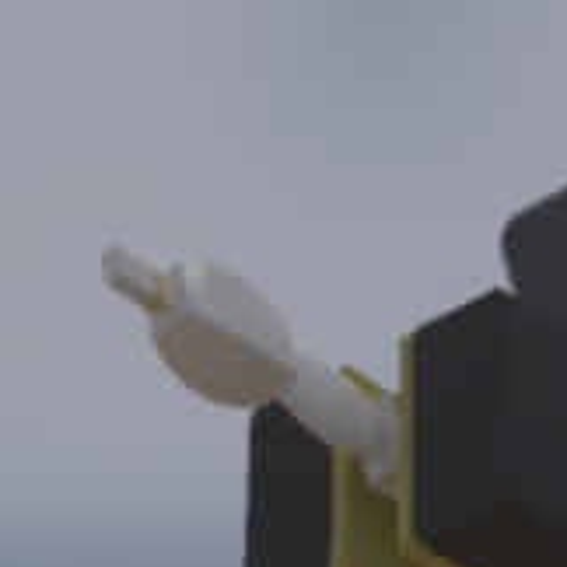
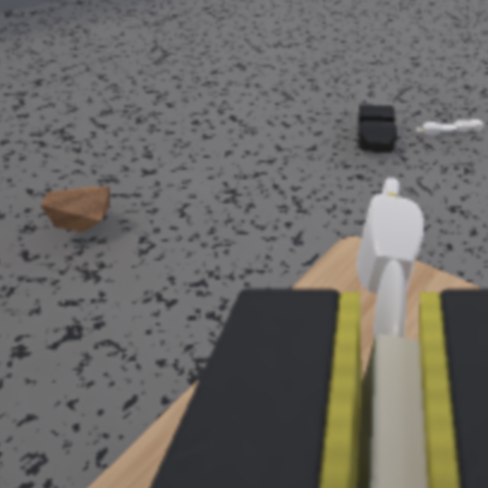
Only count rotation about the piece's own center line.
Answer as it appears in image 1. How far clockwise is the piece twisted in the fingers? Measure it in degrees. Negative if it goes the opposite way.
-12
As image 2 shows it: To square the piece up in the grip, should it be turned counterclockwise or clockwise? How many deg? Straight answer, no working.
12° counterclockwise
